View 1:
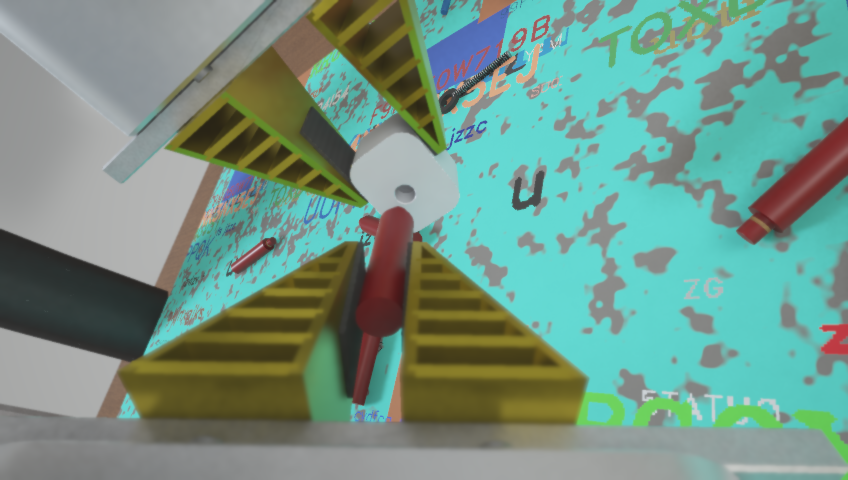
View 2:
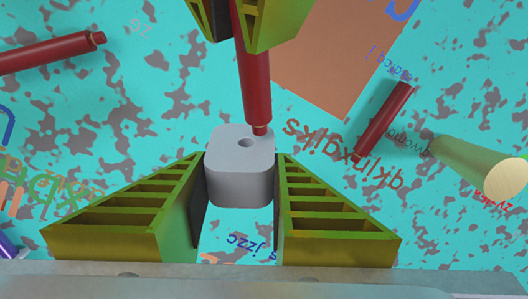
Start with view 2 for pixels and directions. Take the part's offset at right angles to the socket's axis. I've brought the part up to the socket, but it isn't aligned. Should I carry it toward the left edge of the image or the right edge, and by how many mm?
The left edge, 4.7 mm

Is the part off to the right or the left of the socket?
It's off to the right.

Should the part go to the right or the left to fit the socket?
It should go to the left.

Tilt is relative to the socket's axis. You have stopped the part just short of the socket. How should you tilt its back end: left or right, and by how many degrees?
Right, 5°

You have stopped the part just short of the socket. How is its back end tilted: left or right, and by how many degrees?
Left, 5°

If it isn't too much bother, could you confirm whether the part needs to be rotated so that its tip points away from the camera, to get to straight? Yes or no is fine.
No

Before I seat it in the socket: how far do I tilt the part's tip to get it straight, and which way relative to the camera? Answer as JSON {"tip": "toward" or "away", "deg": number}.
{"tip": "toward", "deg": 6}

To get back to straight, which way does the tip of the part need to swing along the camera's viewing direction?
Toward the camera

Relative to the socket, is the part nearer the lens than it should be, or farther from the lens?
Farther
